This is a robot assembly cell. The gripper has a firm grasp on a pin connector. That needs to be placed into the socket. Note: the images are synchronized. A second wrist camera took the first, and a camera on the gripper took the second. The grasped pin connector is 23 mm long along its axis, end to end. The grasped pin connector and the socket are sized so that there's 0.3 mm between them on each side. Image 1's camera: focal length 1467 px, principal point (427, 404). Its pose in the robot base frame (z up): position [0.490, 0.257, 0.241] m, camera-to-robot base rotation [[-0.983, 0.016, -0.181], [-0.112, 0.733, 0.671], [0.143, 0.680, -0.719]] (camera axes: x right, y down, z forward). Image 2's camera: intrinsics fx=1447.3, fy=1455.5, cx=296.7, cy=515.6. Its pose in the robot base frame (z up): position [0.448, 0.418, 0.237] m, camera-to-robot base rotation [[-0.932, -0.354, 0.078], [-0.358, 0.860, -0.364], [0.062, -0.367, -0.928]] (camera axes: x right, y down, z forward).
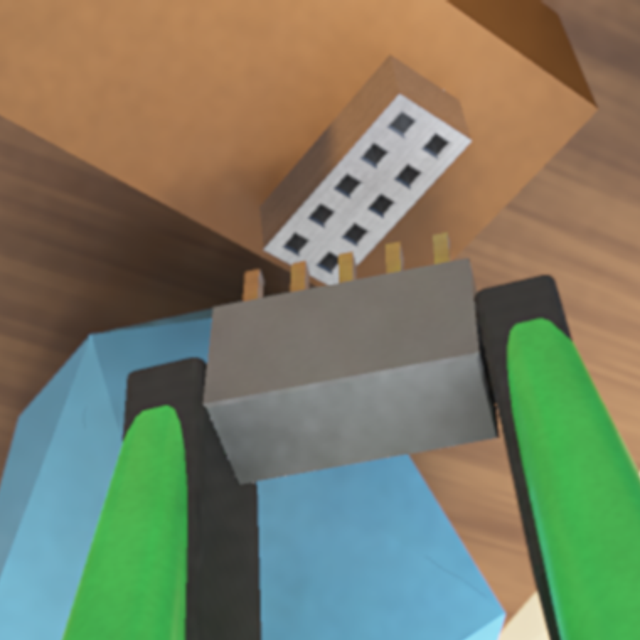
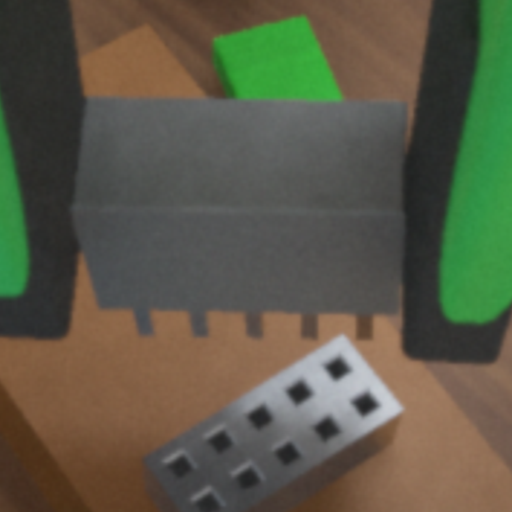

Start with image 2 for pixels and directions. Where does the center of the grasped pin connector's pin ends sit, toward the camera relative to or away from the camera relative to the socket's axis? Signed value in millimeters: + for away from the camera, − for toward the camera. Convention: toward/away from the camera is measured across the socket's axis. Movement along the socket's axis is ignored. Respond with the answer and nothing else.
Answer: 4
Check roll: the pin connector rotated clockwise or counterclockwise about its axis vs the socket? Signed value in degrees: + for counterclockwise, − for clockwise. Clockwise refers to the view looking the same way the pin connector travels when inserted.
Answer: -38
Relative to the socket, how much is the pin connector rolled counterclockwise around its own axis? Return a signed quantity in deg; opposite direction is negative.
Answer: -38
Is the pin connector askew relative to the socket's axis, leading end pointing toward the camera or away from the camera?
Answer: toward
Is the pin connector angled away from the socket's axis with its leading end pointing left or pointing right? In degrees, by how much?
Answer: right, 6°
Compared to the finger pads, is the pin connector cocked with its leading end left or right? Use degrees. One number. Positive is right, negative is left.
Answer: 4
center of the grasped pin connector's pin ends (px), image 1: (353, 276)
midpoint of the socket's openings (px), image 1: (365, 196)
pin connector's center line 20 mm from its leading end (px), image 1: (353, 402)
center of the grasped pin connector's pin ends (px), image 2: (257, 307)
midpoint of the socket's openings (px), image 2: (274, 433)
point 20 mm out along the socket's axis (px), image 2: (284, 342)
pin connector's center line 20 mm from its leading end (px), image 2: (243, 175)
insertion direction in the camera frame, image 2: [-0.06, 0.37, 0.93]
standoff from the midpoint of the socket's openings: 19 mm
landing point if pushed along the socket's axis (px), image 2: (250, 397)
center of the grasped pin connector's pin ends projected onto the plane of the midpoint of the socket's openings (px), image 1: (335, 175)
